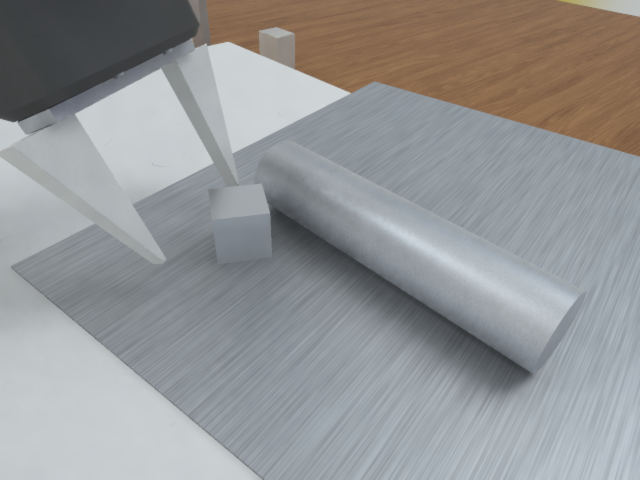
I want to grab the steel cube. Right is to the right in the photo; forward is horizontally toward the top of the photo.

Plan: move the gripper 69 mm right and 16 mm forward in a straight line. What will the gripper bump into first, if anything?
The steel rod
